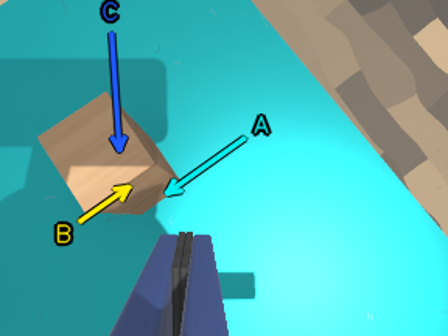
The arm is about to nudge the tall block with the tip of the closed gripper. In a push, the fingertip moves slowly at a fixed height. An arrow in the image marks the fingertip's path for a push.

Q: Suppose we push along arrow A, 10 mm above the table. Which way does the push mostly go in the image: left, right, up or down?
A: left

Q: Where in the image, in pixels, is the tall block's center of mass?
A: (127, 166)

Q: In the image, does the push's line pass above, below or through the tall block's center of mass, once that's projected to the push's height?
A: Below it

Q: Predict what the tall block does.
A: It slides, and turns clockwise by about 45° (seen from above).
